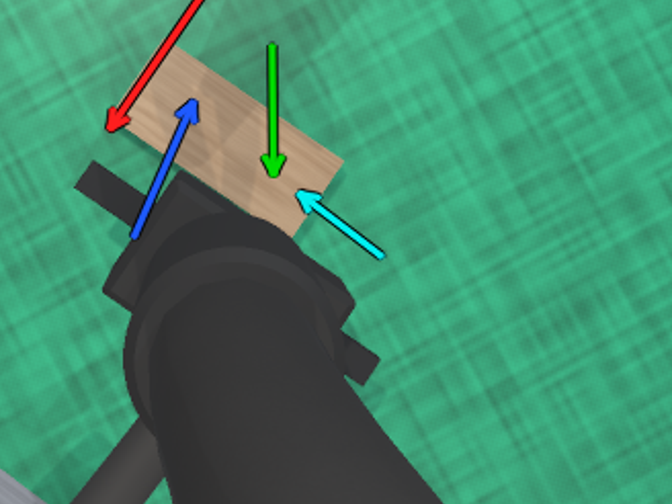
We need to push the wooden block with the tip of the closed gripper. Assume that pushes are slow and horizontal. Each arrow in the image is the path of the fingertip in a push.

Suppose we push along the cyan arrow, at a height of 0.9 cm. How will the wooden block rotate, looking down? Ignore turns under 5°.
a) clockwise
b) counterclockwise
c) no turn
c

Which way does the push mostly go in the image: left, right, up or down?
left

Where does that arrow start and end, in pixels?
From (381, 256) to (300, 194)
